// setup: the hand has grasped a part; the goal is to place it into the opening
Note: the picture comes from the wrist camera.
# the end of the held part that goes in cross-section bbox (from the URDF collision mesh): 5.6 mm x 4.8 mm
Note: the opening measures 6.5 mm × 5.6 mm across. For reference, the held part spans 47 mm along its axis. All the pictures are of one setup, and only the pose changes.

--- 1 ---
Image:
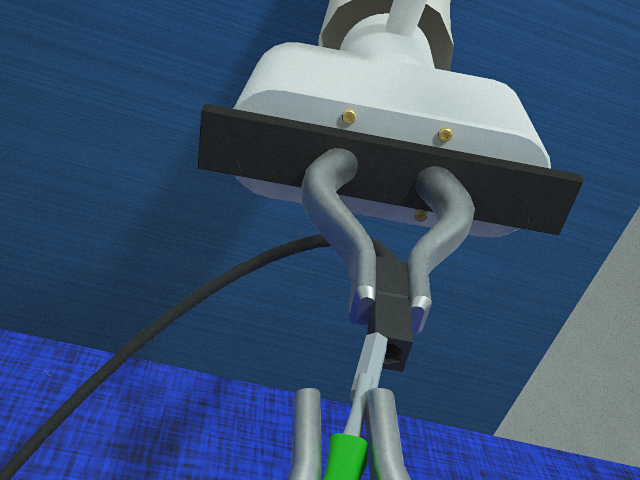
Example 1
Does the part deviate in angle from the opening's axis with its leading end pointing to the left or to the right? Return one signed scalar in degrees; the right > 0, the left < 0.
9

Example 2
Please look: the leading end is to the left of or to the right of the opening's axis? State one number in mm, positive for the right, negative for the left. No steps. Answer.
-2.9

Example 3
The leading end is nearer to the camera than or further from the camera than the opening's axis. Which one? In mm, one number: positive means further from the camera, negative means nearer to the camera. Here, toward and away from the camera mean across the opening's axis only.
-6.0

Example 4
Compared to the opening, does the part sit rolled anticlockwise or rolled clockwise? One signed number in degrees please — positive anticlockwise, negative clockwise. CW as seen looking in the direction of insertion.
9

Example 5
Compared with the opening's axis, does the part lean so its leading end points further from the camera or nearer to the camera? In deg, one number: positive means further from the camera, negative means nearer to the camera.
2
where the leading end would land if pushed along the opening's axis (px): (376, 334)

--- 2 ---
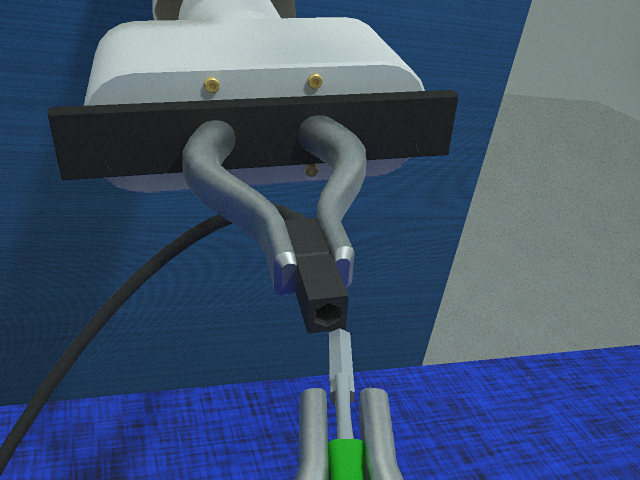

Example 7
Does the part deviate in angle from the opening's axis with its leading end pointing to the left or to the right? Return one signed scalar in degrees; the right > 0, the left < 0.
11

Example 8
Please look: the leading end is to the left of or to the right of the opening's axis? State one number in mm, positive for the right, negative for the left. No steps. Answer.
0.7

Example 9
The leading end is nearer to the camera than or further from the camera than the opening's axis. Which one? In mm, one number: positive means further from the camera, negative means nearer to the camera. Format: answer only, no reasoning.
7.1

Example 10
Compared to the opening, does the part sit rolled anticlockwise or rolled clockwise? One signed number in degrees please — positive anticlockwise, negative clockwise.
2

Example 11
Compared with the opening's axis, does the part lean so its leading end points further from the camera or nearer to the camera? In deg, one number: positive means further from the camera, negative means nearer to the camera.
4
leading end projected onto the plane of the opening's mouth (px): (338, 335)
